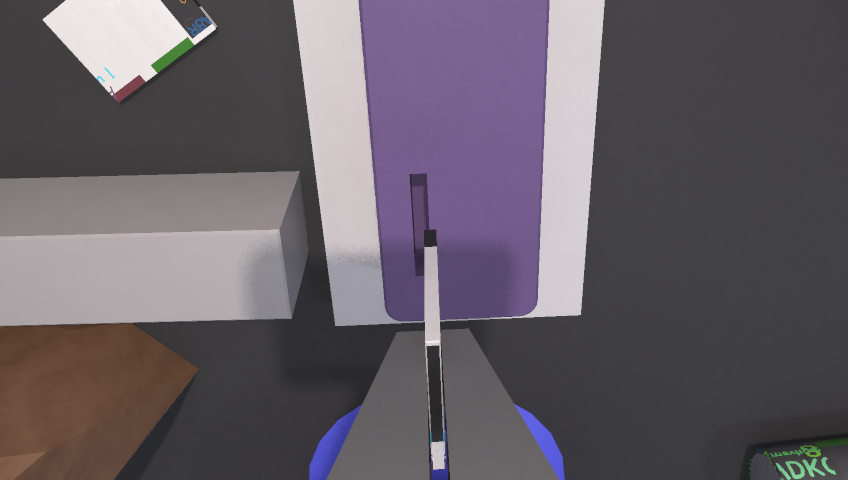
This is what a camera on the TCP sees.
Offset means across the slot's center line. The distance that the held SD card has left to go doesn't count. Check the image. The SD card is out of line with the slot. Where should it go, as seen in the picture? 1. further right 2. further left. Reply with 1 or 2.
2

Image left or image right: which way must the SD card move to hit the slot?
Image left

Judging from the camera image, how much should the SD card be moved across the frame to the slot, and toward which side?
2.0 mm toward the left

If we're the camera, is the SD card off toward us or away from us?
toward us

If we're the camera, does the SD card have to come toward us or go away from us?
away from us
